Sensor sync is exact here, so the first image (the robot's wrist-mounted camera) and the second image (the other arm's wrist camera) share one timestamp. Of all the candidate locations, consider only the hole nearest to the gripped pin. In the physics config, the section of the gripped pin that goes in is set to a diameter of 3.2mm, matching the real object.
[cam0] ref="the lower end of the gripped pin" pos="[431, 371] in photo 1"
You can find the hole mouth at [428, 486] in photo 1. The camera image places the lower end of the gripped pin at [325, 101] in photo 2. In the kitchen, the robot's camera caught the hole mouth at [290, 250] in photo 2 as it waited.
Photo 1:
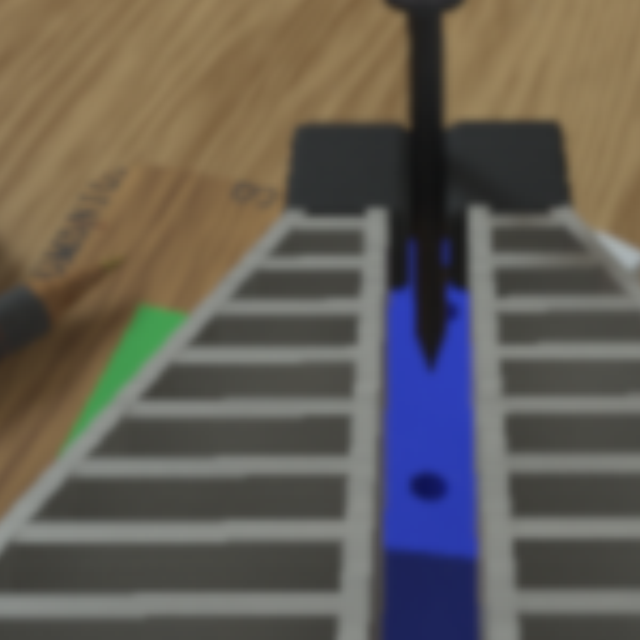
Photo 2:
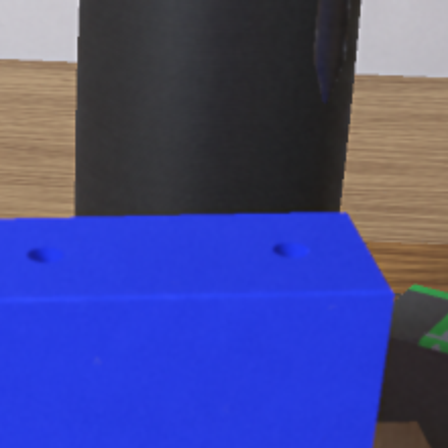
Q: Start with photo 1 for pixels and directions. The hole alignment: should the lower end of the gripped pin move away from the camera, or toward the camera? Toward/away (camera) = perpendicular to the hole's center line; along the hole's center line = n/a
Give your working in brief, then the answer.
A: Photo 1: tip at [431, 371], hole at [428, 486]
Photo 2: tip at [325, 101], hole at [290, 250]
Let g be the gap along the axis, d the offset away from photo 1's camera, and s the offset to the right in photo 1
s ≈ -1.4 mm
In photo 1 it looks 10.8 mm out along the axis: 0.69 g + 0.72 d = 10.8
In photo 2 it looks 15.8 mm out along the axis: 0.92 g - 0.07 d + 0.38 s = 15.8
Solving: g = 17.6 mm, d = -1.9 mm
Answer: away
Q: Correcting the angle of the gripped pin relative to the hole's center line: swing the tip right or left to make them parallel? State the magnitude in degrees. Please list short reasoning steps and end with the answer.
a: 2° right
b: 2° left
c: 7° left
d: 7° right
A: Tip at [431, 371]
30 mm back along its center line: [426, 100]
If it were straight, that would be at [467, 111]
The difference has a component of 42.1 px left
At about 11.73 px/mm, that's 42.1 / 11.73 = 3.6 mm
Its rear end leans asin(3.6 / 30) = 7° that way, so its tip points right
Answer: c
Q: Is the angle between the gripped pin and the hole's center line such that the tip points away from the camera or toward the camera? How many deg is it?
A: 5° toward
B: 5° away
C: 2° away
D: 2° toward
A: D
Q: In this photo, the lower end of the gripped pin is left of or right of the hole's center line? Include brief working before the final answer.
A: Tip at [431, 371], hole at [428, 486]
Gap along the axis ≈ 17.5 mm
Pushed straight in, it lands at [413, 497]
Its miss has a component of 13.1 px left
Scale that way ≈ 9.73 px/mm
Offset = 13.1 / 9.73 = 1.3 mm
Answer: left
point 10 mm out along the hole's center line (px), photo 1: [438, 416]
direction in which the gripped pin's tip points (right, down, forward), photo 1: [0.02, 0.82, 0.57]
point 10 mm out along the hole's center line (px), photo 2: [299, 165]
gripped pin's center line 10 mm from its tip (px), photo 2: [333, 9]
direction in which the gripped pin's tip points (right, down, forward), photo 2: [0.04, 0.76, 0.65]
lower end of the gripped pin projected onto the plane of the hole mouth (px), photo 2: [309, 254]
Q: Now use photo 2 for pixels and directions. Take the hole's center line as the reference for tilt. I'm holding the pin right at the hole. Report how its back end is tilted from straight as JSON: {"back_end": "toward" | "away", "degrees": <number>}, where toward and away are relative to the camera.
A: {"back_end": "toward", "degrees": 7}
